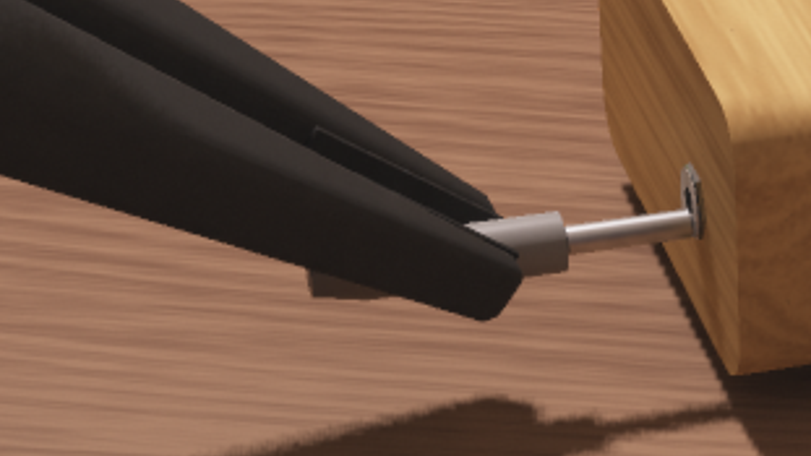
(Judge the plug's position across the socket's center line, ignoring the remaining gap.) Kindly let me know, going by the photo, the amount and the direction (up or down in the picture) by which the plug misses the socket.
Down, 2.8 mm
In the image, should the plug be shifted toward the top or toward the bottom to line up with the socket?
Toward the top
